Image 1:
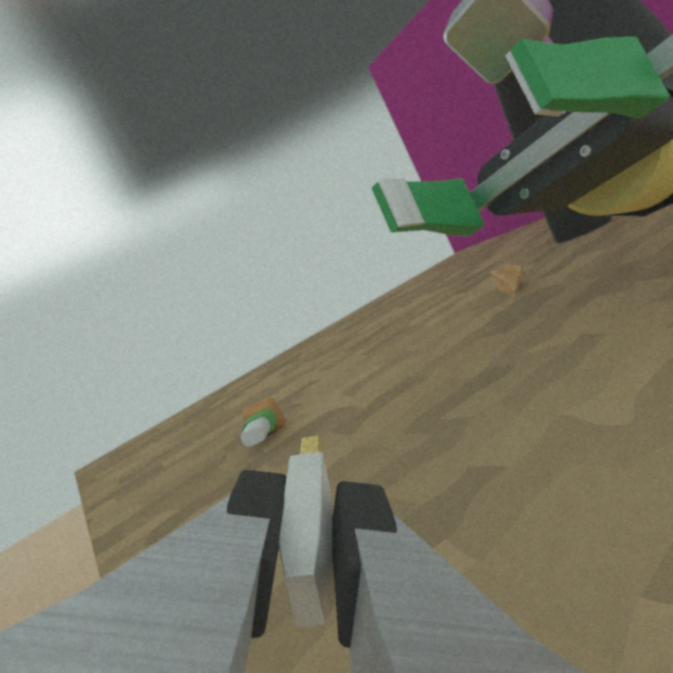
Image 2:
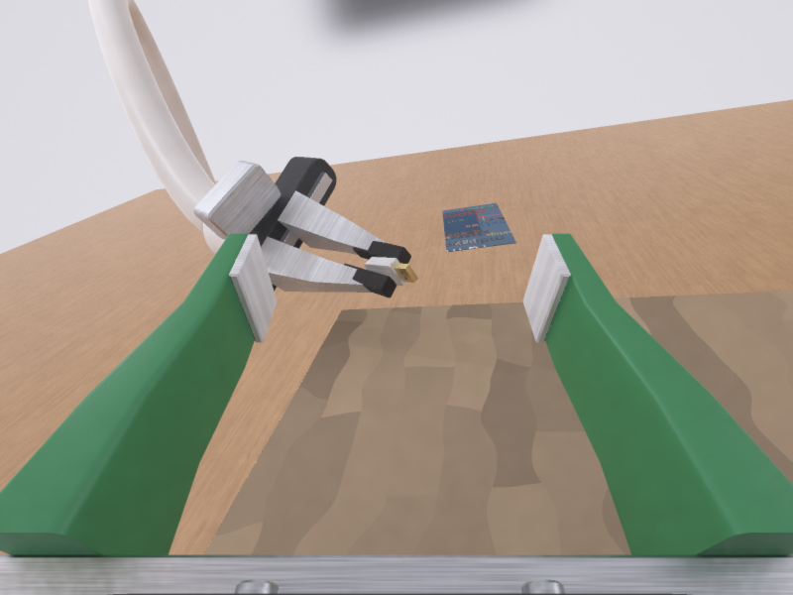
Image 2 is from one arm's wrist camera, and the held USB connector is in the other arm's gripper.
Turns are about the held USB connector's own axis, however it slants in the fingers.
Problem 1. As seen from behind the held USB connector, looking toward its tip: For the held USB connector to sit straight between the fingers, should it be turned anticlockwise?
No
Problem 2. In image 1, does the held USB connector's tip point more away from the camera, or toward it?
Away
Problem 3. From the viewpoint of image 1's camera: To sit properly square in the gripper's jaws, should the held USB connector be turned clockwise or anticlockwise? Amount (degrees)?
Clockwise, 17 degrees
